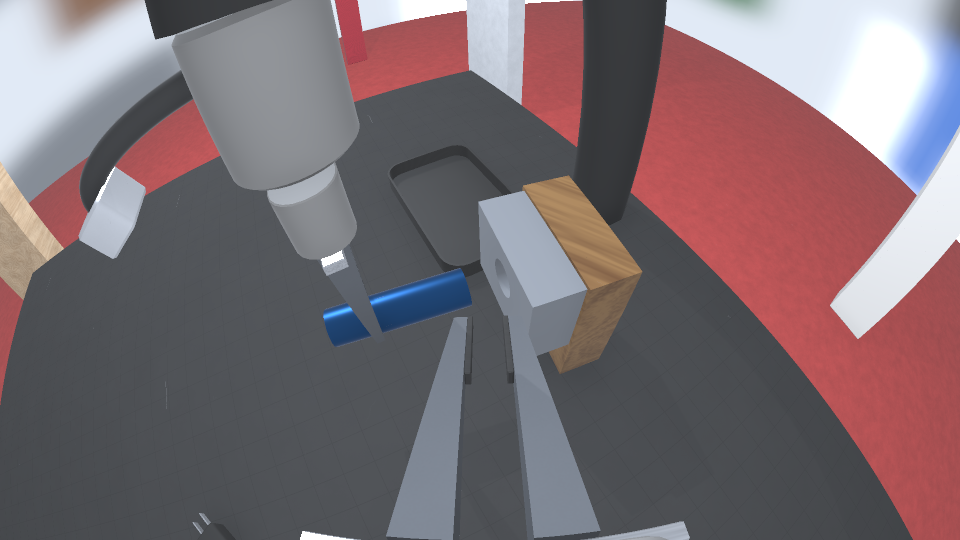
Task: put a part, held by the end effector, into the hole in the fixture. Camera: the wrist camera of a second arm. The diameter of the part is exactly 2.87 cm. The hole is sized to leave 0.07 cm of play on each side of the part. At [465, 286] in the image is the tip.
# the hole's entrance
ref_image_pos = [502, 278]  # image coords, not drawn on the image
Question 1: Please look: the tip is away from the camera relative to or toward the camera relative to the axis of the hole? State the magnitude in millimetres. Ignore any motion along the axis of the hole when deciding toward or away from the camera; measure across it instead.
Unclear from this view: probably between 5 mm toward and 9 mm away. A closer look or another angle would help.

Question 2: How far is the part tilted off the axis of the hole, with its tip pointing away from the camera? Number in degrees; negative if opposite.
-0.9

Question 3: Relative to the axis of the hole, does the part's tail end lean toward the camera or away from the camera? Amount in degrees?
away, 0.9 deg

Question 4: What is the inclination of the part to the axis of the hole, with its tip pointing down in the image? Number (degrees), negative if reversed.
-0.7

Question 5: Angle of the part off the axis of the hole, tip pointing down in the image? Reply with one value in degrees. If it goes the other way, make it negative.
-0.7

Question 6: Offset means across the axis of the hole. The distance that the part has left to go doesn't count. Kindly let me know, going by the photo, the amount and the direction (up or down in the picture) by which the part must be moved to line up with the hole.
Down, 2 mm

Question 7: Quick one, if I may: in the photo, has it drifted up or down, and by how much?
Up, 2 mm

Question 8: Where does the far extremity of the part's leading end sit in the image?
[463, 287]

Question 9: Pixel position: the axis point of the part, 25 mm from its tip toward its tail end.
[432, 297]

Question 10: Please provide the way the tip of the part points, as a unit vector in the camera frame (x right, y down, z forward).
[0.94, -0.29, 0.19]

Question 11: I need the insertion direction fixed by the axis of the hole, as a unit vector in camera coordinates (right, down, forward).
[0.94, -0.27, 0.20]

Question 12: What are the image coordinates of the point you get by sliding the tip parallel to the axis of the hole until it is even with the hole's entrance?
[500, 276]
